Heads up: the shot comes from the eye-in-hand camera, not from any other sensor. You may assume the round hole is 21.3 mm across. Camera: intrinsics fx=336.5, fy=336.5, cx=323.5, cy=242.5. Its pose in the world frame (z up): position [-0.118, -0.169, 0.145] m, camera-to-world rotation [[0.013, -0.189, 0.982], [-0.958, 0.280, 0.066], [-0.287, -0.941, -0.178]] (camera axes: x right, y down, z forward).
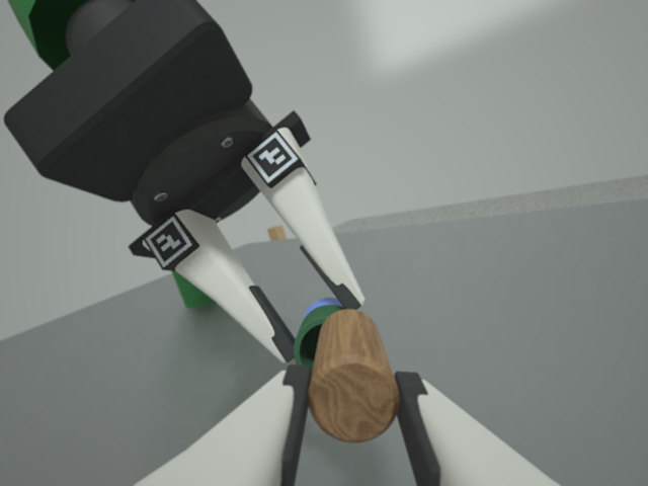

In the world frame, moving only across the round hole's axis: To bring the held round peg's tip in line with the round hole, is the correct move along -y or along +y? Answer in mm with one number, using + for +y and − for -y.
9

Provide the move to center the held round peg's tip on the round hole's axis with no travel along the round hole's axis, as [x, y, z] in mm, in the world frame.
[-0.6, 8.9, -4.0]

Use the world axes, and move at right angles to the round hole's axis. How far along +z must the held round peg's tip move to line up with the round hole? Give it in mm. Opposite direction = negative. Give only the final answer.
-4

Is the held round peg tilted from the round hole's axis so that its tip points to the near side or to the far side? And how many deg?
0 degrees

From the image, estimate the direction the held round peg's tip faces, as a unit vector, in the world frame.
[0.99, 0.00, -0.13]

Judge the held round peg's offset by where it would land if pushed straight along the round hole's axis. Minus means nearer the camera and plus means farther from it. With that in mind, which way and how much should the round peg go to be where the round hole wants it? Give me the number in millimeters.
+7 mm

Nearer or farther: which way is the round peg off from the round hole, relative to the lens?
Nearer
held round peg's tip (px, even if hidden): (349, 337)
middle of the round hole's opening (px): (328, 351)
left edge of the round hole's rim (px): (299, 350)
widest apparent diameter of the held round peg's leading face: 51 px
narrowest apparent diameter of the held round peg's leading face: 50 px
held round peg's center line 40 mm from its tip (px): (353, 395)
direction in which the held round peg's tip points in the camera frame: [0.05, -0.06, 1.00]
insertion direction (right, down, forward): [0.05, -0.06, 1.00]
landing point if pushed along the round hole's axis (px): (348, 334)
